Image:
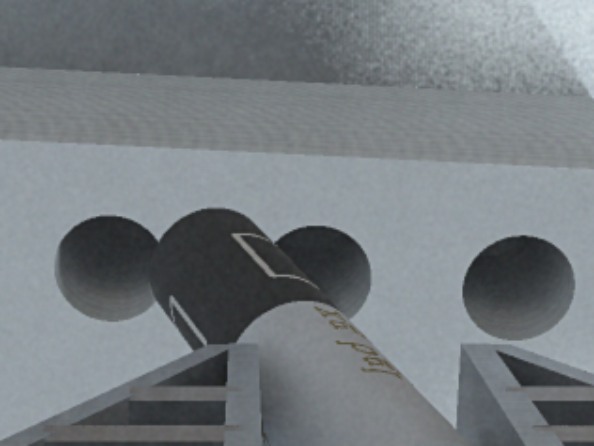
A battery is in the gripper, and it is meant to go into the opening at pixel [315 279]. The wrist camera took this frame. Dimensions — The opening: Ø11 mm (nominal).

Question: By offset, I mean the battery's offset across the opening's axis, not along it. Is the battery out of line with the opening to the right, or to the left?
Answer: left
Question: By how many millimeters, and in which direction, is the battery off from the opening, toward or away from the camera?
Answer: 9.4 mm toward the camera
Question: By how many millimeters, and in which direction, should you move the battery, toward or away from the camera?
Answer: 9.4 mm away from the camera
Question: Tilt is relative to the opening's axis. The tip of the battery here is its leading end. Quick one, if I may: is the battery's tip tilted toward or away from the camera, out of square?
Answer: Toward
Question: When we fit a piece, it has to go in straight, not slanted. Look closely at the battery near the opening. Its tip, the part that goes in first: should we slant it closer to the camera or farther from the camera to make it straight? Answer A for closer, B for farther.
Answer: B
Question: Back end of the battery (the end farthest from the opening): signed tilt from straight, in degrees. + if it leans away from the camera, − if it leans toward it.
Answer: 2°
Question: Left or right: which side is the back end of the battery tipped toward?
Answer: Right
